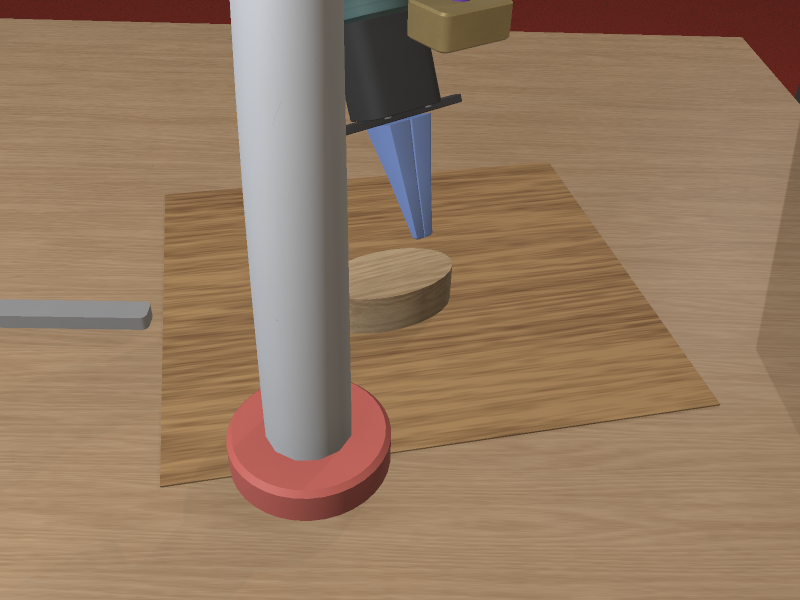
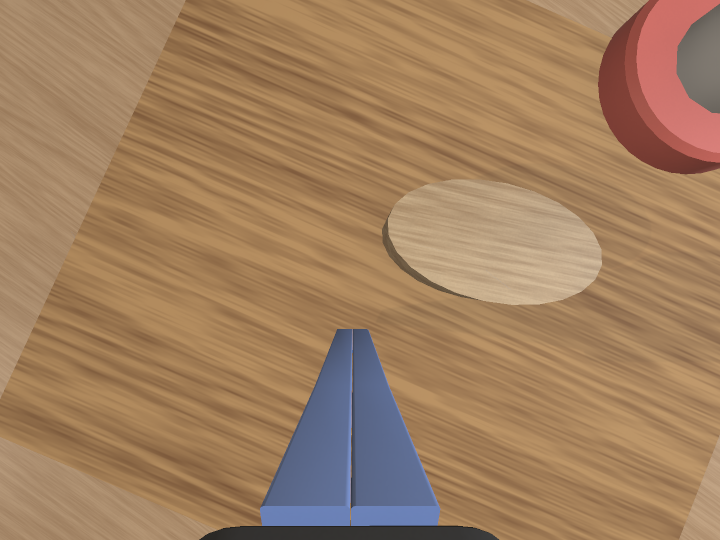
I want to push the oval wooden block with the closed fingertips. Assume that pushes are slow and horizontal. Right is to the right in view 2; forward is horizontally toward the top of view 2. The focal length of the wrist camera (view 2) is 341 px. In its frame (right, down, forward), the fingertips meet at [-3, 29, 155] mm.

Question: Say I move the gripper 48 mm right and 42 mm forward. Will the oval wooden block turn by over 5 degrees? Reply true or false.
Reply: true

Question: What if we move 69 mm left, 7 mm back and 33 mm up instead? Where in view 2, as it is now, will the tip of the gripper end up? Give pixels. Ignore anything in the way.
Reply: [157, 367]

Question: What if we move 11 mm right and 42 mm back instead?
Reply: [376, 425]
